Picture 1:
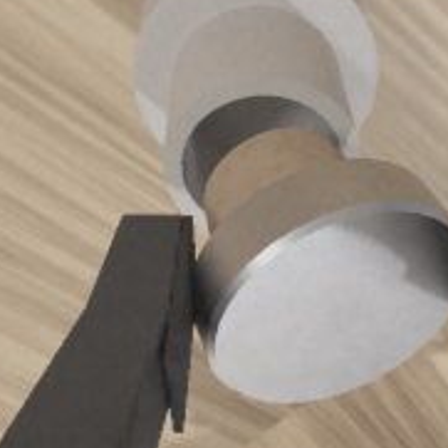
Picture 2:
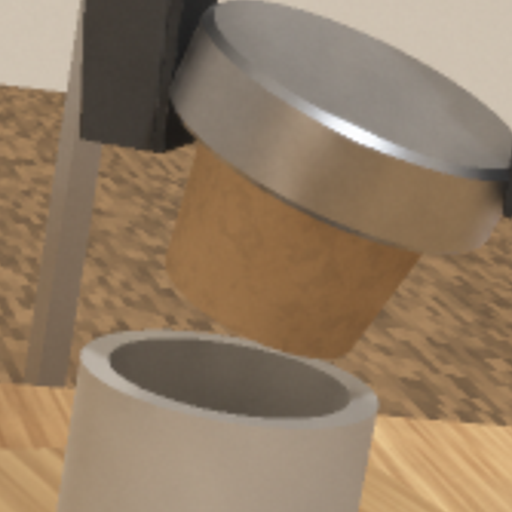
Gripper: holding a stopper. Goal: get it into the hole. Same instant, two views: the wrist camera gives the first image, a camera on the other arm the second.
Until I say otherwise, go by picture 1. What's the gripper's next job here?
Tilt the stopper's back end 17 deg to the left and 5 deg toward the viewer, pivoting on its leading end. Move the stopper 2 mm to the left and 2 mm away from the viewer. Then push it straight in.

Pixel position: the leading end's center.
(273, 189)

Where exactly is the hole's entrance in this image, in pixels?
(262, 167)

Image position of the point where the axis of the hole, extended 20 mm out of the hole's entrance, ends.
(267, 234)

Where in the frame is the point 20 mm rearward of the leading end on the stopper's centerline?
(316, 266)

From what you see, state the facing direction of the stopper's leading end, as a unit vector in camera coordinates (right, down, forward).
[-0.32, -0.66, 0.68]

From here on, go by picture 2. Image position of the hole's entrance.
(229, 376)

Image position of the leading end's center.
(259, 300)

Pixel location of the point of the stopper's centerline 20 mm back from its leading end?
(328, 161)

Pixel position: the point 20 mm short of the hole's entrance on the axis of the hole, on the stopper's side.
(256, 221)

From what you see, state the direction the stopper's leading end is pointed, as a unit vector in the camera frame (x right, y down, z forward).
[-0.40, 0.84, 0.37]

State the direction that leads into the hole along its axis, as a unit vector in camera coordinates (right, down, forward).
[-0.16, 0.96, 0.24]

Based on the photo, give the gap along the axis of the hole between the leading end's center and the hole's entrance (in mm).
10

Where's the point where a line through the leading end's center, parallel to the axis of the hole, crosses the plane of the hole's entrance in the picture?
(246, 375)

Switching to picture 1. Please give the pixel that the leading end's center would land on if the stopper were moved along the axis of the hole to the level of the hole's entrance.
(270, 158)

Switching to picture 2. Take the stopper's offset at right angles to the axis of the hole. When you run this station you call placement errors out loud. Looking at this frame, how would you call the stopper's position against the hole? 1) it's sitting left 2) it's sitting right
2

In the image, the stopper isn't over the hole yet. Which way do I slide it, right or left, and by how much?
Left, 2 mm

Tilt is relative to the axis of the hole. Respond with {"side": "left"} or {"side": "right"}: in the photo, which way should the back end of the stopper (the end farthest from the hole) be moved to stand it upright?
{"side": "left"}
